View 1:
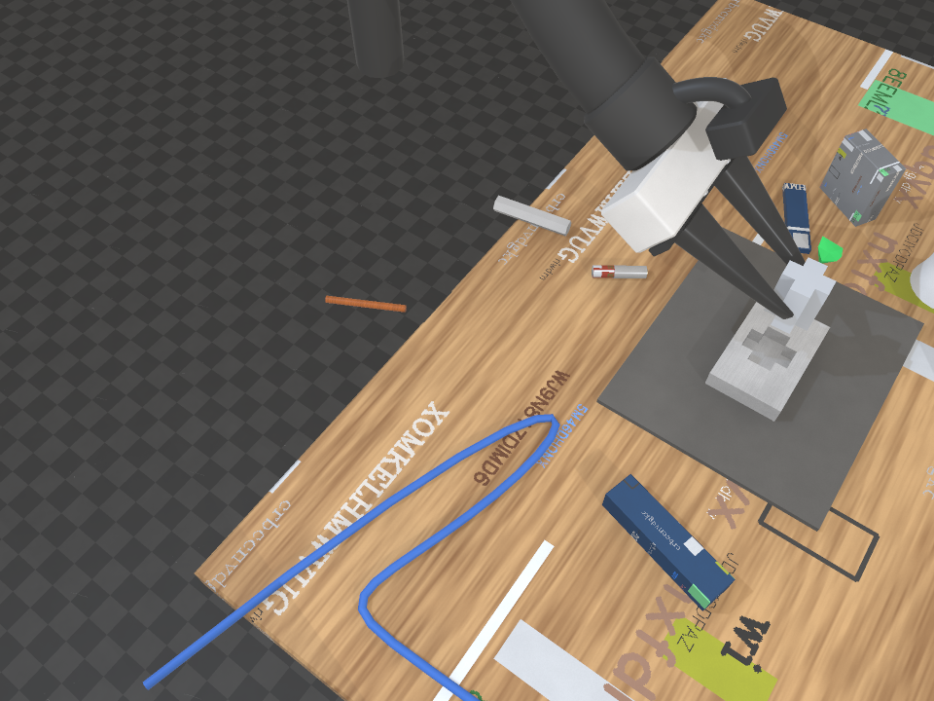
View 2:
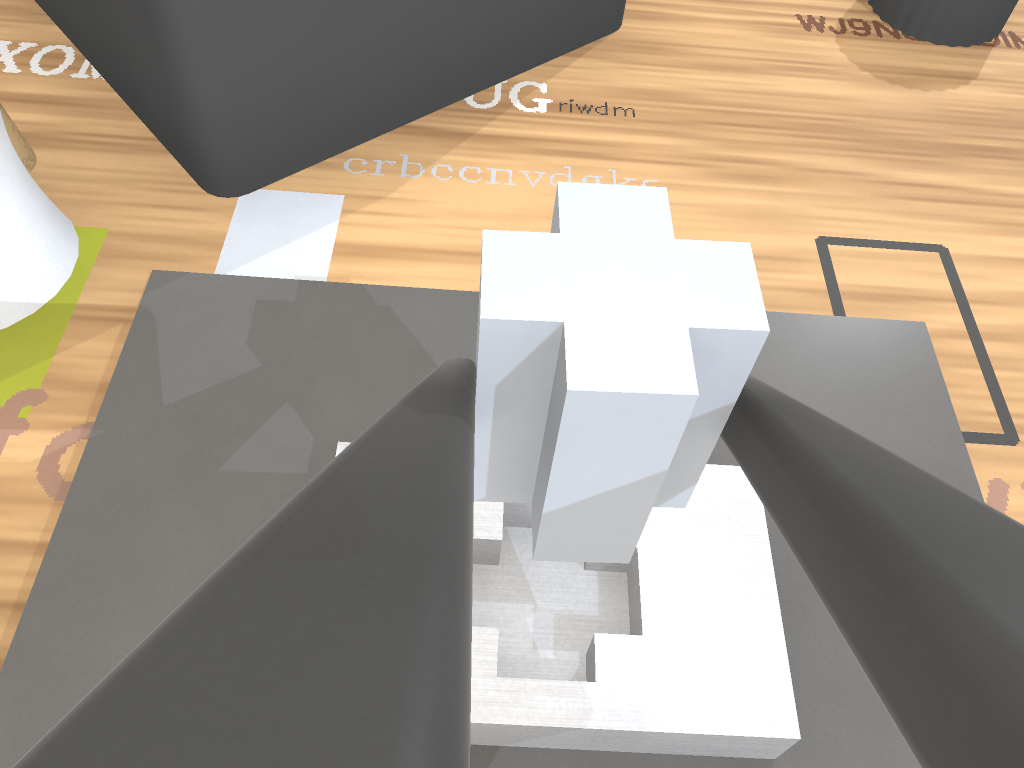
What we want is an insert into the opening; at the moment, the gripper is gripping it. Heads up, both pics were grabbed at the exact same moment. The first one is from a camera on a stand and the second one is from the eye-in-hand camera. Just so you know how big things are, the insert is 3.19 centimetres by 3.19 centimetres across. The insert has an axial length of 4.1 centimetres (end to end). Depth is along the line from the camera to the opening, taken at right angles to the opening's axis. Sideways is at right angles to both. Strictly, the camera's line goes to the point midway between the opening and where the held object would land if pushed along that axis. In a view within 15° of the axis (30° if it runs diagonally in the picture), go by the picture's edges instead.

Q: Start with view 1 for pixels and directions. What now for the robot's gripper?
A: It's lined up and straight, so guide it straight in.
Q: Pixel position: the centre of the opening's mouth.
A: (769, 348)
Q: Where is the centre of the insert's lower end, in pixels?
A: (788, 313)
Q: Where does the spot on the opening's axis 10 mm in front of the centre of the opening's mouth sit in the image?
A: (773, 340)
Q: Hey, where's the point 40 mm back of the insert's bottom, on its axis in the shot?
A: (808, 278)
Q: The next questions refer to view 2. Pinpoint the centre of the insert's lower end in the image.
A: (576, 464)
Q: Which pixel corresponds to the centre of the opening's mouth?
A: (546, 585)
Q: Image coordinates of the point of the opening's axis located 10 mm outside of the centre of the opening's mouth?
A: (552, 563)
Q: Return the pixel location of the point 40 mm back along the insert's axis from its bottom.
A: (620, 285)
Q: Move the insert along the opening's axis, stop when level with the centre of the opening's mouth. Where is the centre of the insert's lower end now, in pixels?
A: (547, 582)
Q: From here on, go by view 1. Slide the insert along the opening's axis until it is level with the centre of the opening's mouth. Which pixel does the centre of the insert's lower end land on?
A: (769, 348)
